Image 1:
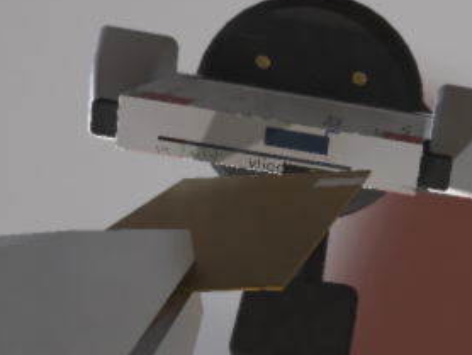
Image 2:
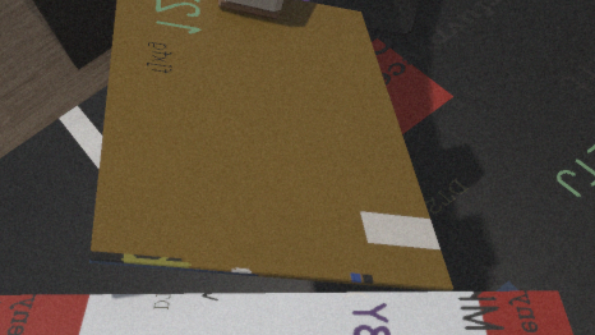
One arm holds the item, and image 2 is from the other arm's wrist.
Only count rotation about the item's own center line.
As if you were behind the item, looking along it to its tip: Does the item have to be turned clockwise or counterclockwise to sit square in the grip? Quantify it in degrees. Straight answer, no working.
counterclockwise, 1 degree
